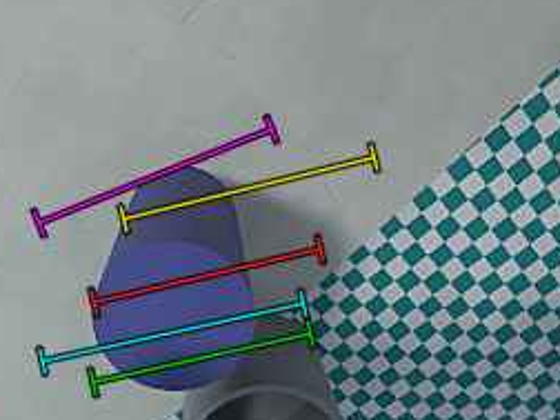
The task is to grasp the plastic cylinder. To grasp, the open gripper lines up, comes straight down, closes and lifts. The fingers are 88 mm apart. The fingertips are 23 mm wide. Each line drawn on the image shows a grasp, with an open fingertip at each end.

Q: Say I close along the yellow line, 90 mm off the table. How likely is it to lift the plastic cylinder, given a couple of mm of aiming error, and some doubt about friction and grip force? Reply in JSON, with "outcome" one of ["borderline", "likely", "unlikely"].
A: {"outcome": "unlikely"}
